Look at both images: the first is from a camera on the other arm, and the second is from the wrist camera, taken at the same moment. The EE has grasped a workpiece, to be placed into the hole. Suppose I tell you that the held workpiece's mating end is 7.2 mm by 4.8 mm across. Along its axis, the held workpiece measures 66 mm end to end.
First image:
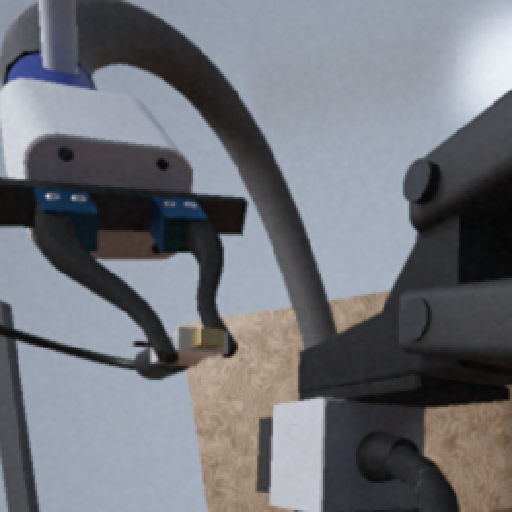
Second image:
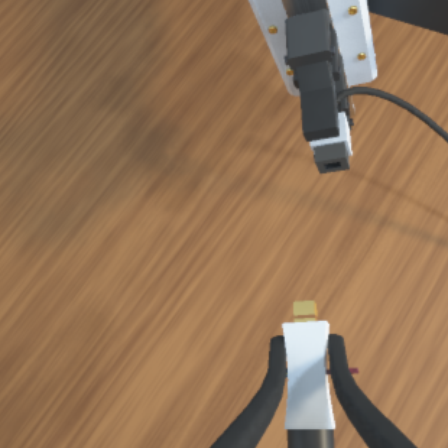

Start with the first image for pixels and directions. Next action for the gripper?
Twist the workpiece 2° anticlockwise, as seen from its back end. Shift the workpiece 29.4 mm toward the bottom of the picture and 18.9 mm toward the viewer. Then slide it straight in.

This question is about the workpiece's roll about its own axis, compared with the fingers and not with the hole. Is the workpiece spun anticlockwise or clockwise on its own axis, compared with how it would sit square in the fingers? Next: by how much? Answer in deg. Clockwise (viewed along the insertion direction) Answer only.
11° anticlockwise
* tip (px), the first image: (212, 336)
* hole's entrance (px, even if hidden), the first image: (296, 455)
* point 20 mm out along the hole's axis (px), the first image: (251, 454)
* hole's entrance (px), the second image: (332, 165)
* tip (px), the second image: (305, 302)
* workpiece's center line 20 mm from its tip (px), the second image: (307, 362)
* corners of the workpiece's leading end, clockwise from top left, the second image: (293, 301), (314, 300), (316, 303), (296, 304)
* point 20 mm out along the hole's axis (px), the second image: (335, 204)
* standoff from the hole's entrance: 71.6 mm
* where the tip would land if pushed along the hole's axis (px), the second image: (297, 129)
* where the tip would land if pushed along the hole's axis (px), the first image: (342, 274)
